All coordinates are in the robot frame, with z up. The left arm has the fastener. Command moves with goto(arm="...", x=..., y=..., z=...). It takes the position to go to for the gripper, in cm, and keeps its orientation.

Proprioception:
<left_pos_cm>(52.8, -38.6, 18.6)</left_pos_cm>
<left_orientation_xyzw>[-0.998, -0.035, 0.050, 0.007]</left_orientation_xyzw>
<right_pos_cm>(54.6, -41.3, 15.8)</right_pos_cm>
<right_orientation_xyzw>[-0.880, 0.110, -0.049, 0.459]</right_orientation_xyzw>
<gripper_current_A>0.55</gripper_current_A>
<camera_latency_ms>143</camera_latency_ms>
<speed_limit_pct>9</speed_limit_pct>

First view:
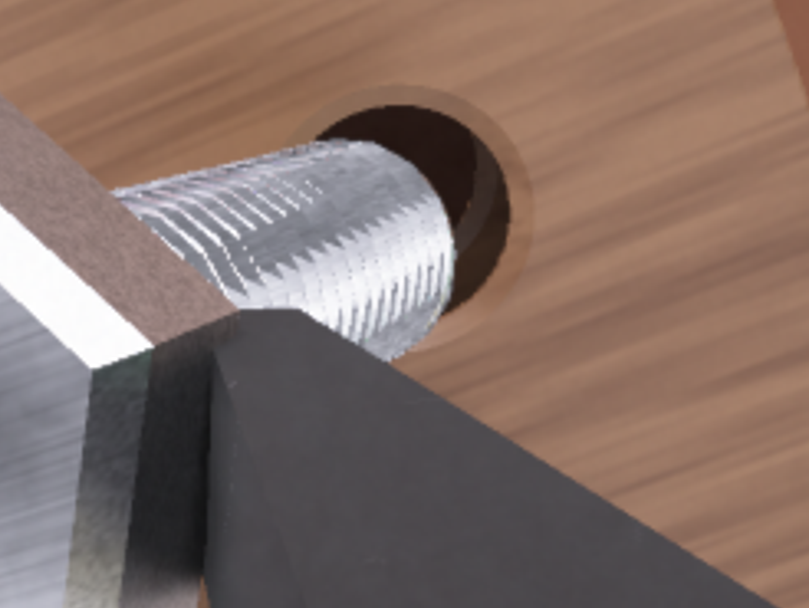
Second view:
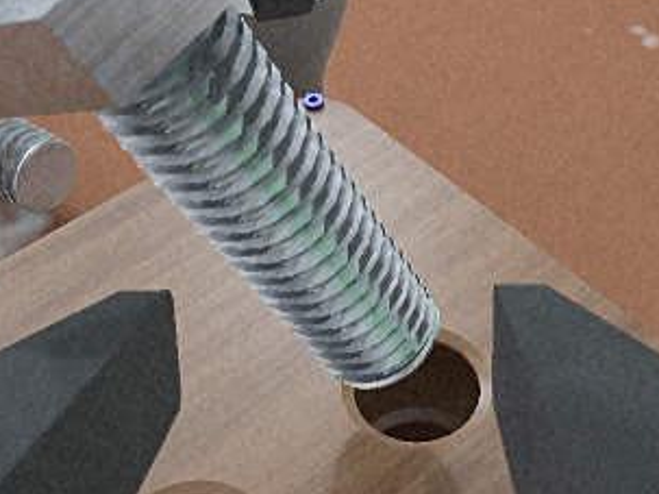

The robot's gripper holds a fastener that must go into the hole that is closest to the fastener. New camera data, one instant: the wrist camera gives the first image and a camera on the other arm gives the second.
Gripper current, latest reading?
0.55 A
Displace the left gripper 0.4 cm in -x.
goto(arm="left", x=52.4, y=-38.6, z=18.6)
